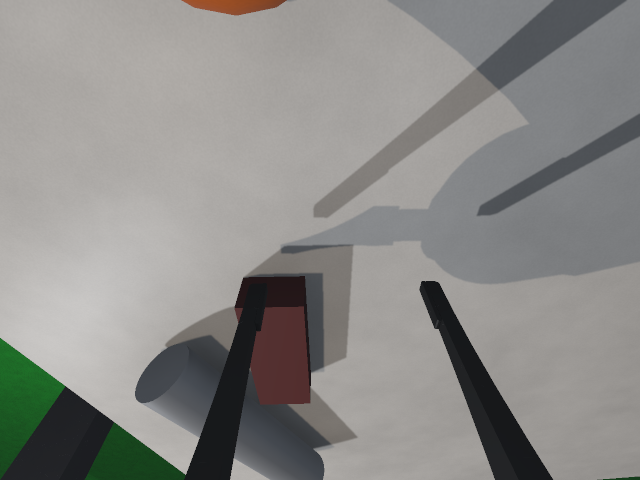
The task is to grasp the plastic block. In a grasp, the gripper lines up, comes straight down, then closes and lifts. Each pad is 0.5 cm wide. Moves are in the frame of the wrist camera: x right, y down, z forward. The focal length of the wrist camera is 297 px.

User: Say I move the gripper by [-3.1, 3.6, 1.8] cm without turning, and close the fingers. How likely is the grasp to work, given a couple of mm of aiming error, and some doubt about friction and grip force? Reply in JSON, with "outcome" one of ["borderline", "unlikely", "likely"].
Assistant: {"outcome": "unlikely"}

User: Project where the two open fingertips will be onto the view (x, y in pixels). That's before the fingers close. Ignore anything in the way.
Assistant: [207, 360] and [340, 358]

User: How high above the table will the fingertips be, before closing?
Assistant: 2.8 cm
